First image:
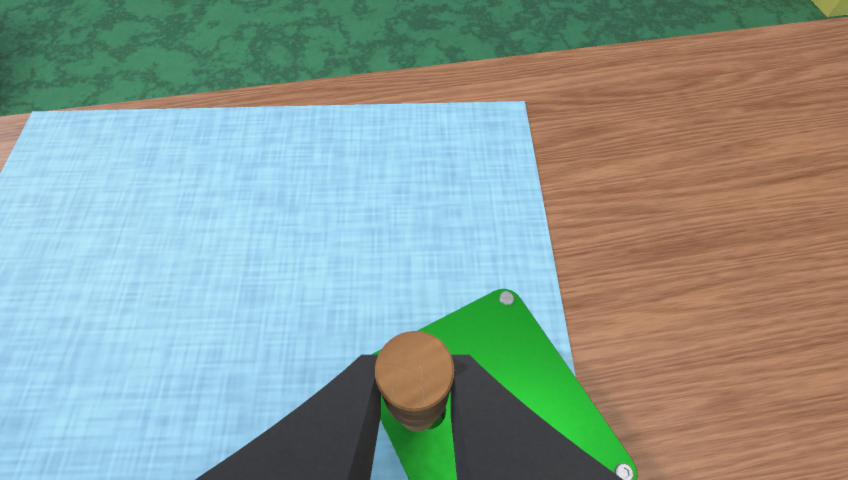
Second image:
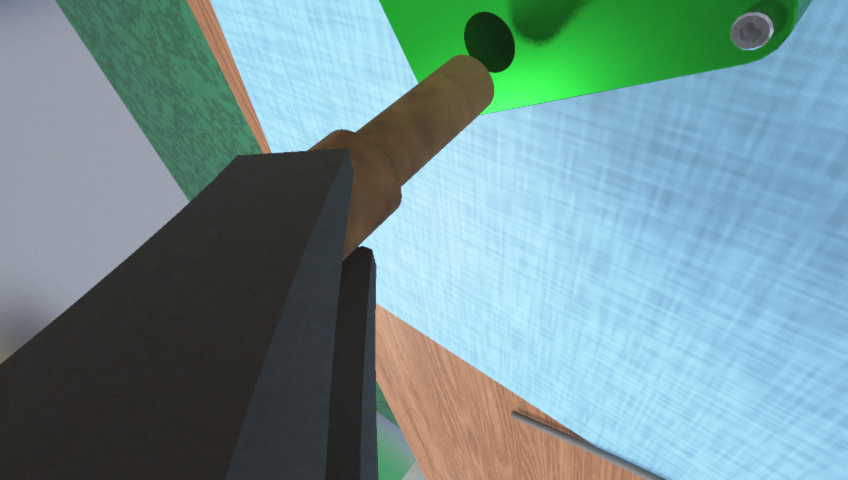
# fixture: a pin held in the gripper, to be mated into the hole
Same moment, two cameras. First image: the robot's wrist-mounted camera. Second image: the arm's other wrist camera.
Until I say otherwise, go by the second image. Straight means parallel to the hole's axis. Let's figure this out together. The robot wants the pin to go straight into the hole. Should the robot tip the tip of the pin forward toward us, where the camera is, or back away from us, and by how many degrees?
Forward toward us, 2 degrees.
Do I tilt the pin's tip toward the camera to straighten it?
Yes.
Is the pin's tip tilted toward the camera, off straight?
No.
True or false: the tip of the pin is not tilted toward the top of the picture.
False
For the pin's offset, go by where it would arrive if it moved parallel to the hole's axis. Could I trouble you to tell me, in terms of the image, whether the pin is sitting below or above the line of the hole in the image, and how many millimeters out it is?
Below, 4.2 mm
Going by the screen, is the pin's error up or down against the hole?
The error is down on the screen.
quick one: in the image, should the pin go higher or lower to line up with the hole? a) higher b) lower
a
